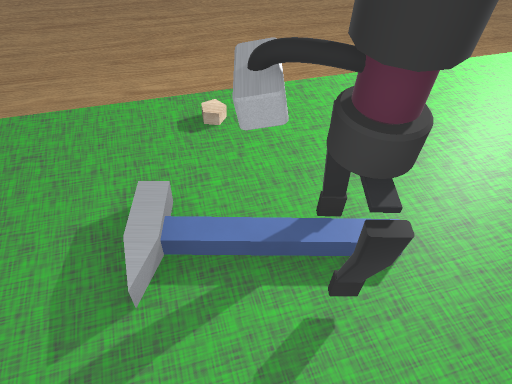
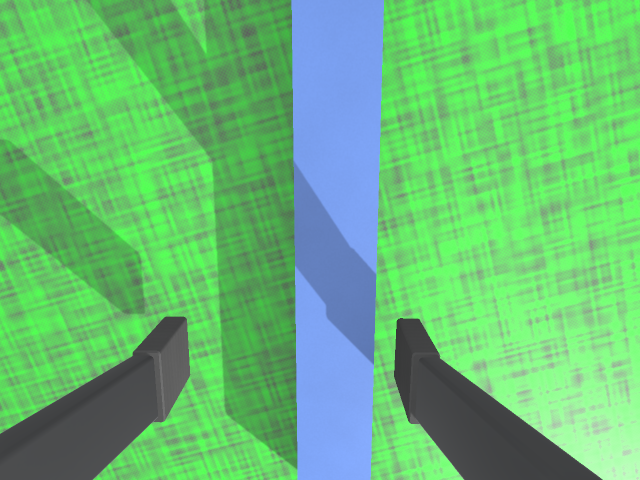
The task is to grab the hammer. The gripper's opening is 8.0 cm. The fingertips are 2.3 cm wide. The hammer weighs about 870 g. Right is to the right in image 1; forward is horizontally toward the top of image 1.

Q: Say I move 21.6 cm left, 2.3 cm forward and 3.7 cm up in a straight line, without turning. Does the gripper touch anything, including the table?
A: No
